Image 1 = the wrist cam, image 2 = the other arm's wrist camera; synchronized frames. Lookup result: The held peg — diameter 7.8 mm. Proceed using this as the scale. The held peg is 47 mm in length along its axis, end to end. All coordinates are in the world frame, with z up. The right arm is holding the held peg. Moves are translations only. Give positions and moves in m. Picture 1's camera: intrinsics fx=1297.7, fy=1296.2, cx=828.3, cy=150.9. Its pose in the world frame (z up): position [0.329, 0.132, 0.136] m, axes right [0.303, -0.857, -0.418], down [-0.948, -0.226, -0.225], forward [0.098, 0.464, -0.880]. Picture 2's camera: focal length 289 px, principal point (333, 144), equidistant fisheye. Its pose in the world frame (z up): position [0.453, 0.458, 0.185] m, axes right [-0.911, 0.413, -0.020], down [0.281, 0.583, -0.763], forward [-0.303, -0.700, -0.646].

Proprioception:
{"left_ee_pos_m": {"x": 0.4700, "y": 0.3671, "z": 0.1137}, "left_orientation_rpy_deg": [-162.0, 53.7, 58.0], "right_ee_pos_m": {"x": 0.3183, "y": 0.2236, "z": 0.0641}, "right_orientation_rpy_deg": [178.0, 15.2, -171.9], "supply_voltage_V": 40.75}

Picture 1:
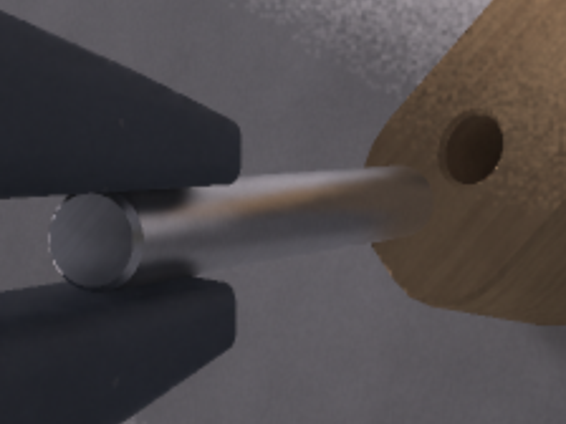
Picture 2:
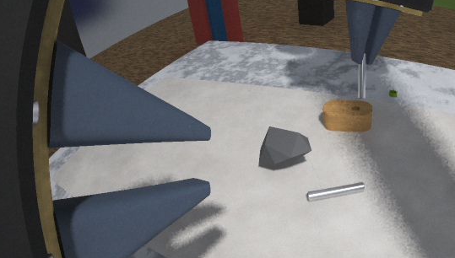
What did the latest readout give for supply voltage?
40.75 V
